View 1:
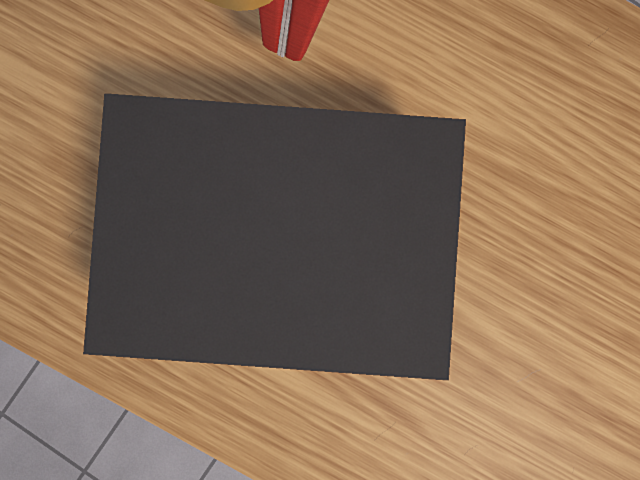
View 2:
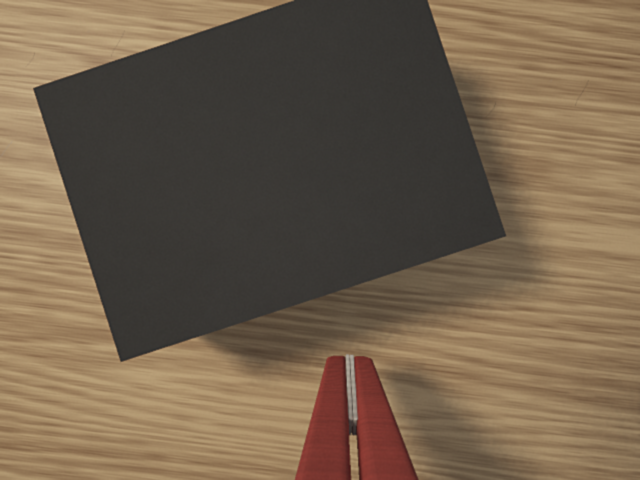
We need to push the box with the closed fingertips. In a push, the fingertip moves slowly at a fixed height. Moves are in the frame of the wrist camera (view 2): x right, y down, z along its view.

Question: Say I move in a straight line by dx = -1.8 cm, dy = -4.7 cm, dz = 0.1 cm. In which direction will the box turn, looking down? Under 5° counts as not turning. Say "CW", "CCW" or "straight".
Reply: straight

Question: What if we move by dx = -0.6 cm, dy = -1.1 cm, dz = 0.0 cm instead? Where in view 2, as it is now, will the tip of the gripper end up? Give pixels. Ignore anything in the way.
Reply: [333, 334]

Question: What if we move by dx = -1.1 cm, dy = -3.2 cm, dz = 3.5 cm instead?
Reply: [320, 271]
